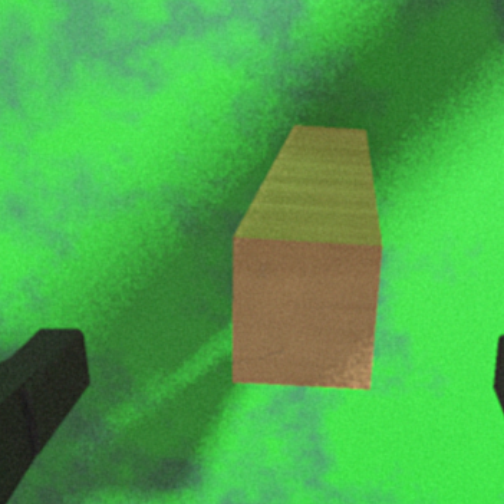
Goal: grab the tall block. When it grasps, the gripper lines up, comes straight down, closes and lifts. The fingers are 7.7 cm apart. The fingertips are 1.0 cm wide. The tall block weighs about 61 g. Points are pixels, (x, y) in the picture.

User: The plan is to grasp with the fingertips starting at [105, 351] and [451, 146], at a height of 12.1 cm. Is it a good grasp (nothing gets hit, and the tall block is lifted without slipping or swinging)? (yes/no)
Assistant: no
